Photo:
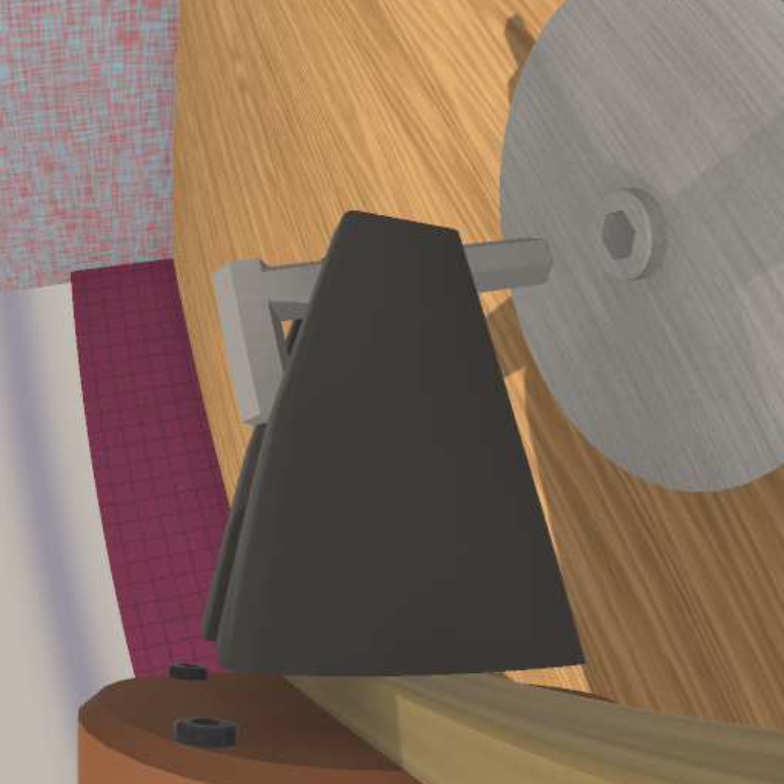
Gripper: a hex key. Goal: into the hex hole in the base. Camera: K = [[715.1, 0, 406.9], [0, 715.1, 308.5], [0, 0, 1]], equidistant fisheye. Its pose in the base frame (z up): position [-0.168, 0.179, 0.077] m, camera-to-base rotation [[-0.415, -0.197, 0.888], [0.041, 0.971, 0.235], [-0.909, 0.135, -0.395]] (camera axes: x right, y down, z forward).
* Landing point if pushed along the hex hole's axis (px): (587, 254)
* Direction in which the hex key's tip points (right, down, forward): [0.91, -0.13, 0.40]
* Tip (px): (540, 259)
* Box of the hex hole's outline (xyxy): [601, 210, 634, 260]
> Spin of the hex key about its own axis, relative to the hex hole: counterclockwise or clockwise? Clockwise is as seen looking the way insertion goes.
Clockwise
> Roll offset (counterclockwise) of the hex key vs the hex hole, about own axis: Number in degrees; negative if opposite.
-12
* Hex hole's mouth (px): (617, 235)
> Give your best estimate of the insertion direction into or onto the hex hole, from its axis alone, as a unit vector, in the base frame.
[0.00, 0.00, -1.00]
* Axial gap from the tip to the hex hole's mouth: 8.0 mm
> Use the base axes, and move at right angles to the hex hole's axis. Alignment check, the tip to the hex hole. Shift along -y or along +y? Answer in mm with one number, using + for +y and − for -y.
-3.4
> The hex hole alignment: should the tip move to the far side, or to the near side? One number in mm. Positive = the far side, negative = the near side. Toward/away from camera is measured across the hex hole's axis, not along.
-7.0
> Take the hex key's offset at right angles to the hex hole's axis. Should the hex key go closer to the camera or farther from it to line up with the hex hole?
Closer
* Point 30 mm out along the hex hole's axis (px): (409, 258)
